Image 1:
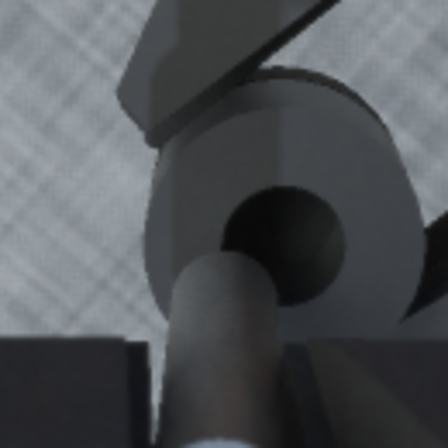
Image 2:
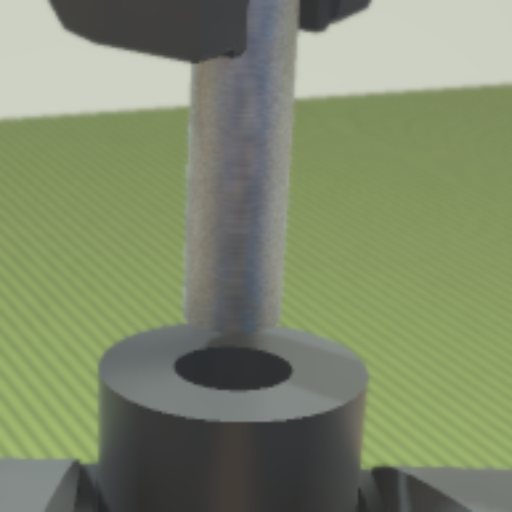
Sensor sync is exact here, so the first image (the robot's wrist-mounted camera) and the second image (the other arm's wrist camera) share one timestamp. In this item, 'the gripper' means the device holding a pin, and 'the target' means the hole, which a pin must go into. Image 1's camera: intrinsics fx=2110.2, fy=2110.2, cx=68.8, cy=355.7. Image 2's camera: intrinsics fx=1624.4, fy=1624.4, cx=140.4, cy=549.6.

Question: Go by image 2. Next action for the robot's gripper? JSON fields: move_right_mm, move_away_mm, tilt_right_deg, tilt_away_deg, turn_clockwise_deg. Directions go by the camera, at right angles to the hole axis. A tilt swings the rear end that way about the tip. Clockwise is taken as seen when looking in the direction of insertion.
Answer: {"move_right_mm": 0.3, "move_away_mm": -6.4, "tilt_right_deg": 0, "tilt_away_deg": 0, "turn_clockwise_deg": 0}
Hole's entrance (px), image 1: (283, 246)
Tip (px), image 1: (224, 302)
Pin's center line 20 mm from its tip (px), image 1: (222, 371)
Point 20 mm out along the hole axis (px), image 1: (290, 308)
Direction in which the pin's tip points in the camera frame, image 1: [0.08, -0.28, 0.96]
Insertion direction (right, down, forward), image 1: [0.07, -0.28, 0.96]
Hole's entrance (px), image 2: (233, 368)
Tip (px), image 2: (231, 316)
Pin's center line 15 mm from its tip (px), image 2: (239, 148)
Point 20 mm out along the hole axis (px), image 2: (243, 137)
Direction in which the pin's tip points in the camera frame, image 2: [-0.02, 0.88, 0.47]
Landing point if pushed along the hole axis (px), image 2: (230, 341)
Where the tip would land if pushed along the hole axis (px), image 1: (224, 295)
